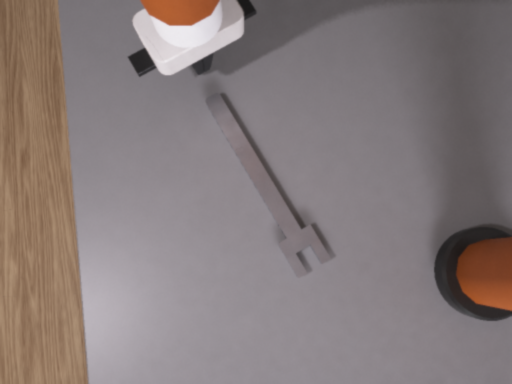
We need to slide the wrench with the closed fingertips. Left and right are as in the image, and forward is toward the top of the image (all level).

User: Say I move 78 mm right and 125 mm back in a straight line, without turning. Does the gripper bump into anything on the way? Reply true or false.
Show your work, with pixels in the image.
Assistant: Path of the gripper's tip: (201, 68) to (276, 184)
Height above the table: 6 mm to 6 mm
After 27 mm, a finger hits the wrench at (214, 93).
Answer: true
